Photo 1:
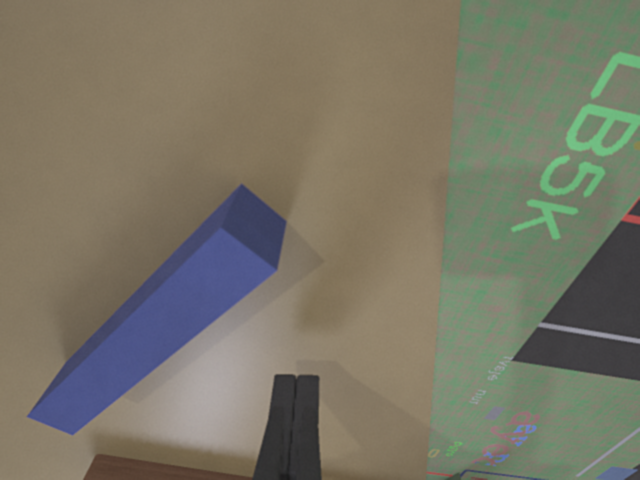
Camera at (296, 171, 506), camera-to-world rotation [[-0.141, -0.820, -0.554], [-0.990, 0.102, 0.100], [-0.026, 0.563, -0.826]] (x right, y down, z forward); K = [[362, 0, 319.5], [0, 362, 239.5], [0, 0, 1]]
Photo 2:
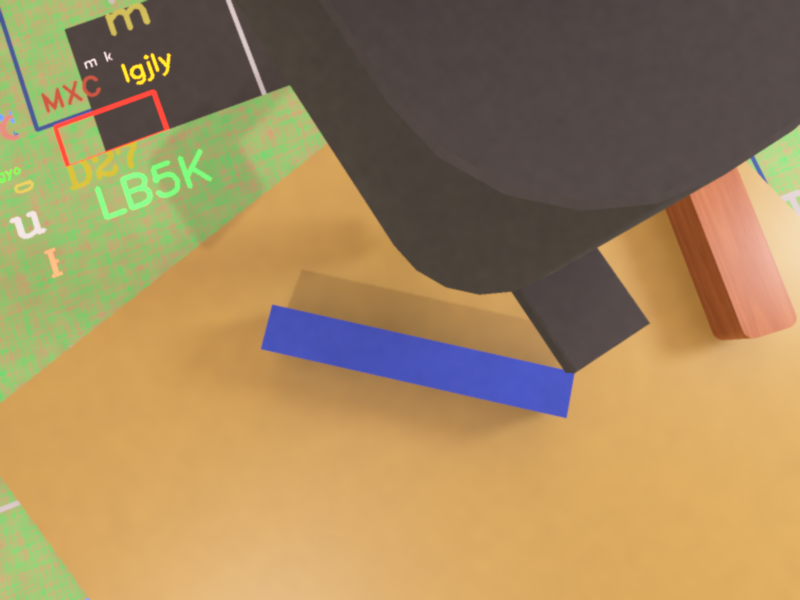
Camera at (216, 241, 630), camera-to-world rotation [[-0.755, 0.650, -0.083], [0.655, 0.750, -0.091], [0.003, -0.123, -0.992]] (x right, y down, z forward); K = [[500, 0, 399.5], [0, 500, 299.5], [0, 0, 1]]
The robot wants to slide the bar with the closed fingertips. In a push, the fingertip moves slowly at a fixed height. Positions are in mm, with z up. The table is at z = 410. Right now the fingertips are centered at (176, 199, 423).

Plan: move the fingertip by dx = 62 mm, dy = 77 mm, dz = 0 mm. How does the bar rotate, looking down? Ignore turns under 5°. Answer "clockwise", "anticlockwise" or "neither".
anticlockwise
